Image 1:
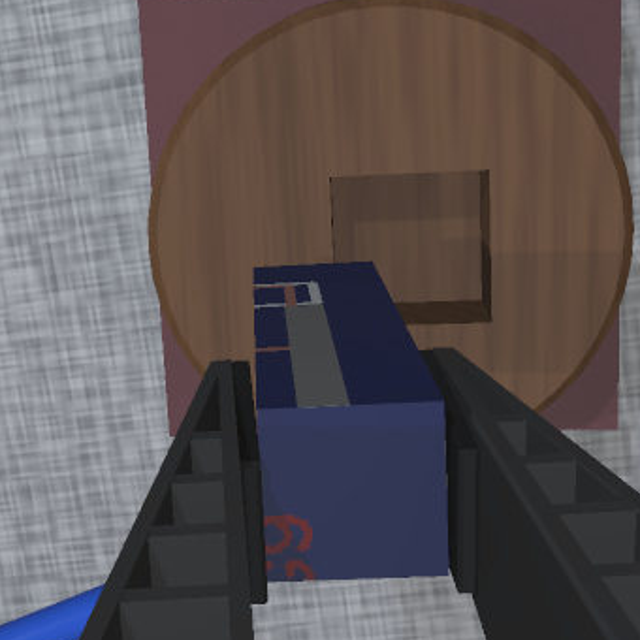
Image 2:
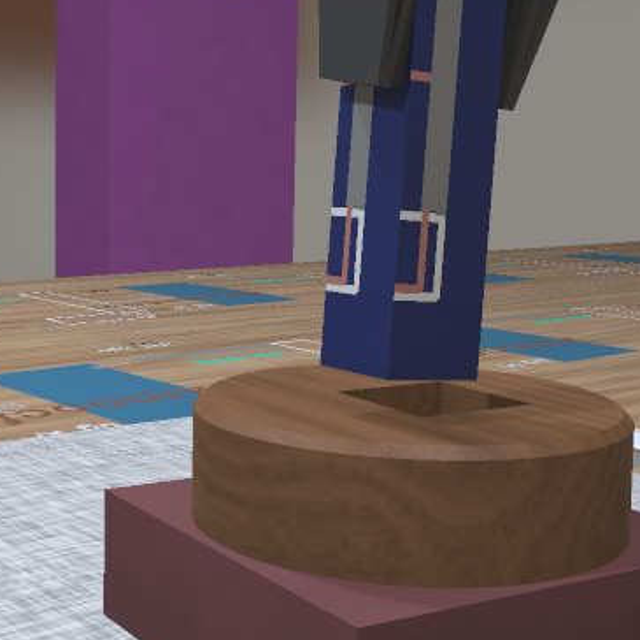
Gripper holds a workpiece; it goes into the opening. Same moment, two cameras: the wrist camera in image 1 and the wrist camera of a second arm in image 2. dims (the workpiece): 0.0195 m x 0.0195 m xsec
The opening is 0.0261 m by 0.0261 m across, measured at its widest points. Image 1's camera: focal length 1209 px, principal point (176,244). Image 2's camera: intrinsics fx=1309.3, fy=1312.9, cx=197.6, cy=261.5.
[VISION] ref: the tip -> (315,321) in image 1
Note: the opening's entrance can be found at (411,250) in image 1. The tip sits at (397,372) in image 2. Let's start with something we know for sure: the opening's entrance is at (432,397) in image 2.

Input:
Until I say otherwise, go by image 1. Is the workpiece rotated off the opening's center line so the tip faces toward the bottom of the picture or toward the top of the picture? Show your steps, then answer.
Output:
Tip at (315,321)
50 mm back along its center line: (337,420)
If it were straight, that would be at (306,429)
The difference has a component of 10.0 px toward the top of the picture
At about 7.56 px/mm, that's 10.0 / 7.56 = 1.3 mm
Its back end leans asin(1.3 / 50) = 1° that way, so its tip points toward the bottom of the picture
=> down
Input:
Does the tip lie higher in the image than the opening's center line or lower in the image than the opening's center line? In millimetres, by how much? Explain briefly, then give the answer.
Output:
Tip at (315,321), opening at (411,250)
Gap along the axis ≈ 7.7 mm
Pushed straight in, it lands at (316,309)
Its miss has a component of 62.5 px toward the bottom of the picture
Scale that way ≈ 5.72 px/mm
Offset = 62.5 / 5.72 = 10.9 mm
=> 10.9 mm lower
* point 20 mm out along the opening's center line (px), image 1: (418,278)
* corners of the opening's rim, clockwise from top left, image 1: (329,177), (489,169), (491,322), (336,327)
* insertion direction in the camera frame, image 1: [0.13, -0.21, 0.97]
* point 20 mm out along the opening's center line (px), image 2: (435,292)
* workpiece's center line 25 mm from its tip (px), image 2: (408,230)
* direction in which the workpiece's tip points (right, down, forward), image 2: [-0.07, 1.00, 0.03]
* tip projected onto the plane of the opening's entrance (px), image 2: (396,415)
